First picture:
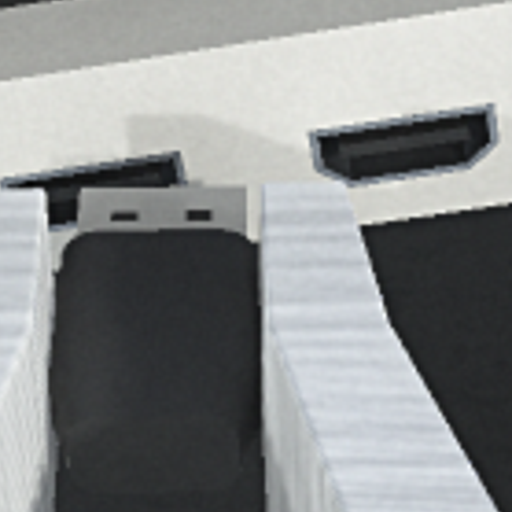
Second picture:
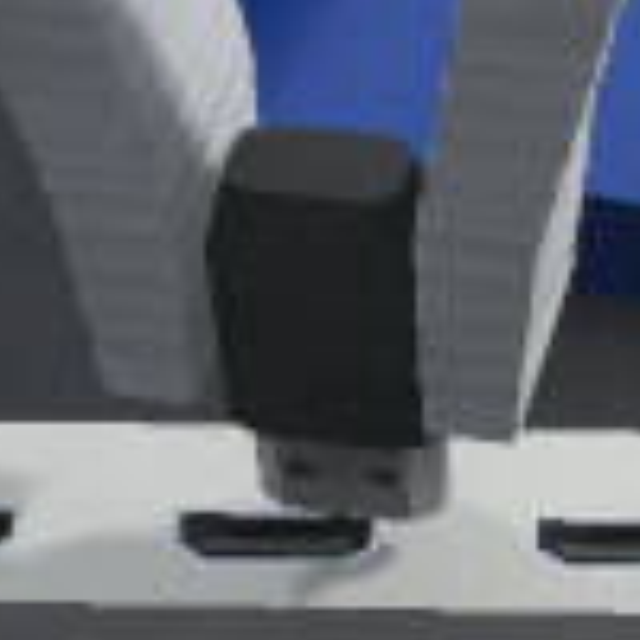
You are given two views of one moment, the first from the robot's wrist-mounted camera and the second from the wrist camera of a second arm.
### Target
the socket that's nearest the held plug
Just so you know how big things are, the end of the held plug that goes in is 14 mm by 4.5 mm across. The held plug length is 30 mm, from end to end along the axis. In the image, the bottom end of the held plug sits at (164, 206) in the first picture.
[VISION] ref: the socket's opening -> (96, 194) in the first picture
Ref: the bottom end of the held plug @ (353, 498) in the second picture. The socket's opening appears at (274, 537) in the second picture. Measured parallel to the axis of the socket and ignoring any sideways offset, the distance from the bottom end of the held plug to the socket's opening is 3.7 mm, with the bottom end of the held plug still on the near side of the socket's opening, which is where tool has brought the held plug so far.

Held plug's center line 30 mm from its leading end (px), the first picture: (153, 455)
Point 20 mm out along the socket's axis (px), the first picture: (86, 346)
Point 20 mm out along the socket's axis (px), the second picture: (251, 325)
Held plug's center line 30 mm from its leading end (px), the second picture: (317, 162)
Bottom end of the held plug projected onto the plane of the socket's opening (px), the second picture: (356, 535)
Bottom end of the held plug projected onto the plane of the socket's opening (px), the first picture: (164, 180)
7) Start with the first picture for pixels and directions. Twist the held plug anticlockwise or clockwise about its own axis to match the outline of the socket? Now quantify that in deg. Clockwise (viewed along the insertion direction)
Anticlockwise, 9°
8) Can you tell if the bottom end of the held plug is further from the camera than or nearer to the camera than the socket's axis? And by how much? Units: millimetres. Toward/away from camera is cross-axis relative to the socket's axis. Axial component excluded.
Nearer, 2 mm
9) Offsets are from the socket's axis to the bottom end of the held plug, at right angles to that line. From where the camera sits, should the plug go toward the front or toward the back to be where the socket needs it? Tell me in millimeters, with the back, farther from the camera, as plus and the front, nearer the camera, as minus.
+2 mm
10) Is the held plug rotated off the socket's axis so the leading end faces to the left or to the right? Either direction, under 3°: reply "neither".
neither
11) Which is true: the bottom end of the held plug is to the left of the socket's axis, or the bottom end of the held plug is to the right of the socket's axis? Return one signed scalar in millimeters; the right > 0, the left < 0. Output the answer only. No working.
6
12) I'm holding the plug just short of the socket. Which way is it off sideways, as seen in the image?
Right.
